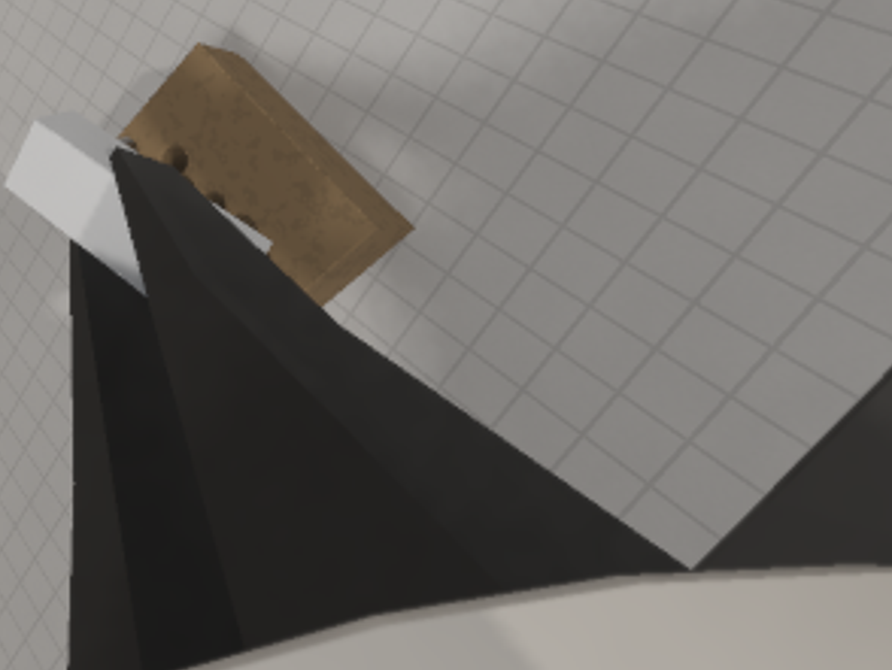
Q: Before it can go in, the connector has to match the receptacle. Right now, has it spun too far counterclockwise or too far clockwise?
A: counterclockwise

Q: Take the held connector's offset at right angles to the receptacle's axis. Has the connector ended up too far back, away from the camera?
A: No

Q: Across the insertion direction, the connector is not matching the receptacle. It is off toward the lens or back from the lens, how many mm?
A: Toward the lens, 1.7 mm.

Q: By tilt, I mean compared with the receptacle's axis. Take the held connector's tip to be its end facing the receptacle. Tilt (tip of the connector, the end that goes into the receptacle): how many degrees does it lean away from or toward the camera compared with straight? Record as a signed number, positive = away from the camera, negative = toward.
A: 12°

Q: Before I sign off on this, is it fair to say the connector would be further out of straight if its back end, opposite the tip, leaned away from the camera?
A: No

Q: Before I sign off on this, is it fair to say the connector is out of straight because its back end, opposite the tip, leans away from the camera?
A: No

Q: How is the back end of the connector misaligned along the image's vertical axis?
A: Tilted down

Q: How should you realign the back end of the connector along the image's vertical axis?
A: Tilt it up

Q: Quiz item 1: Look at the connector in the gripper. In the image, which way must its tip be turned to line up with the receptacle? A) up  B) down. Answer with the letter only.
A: B

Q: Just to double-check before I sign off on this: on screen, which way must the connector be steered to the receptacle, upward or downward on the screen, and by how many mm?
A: Downward, 3.6 mm
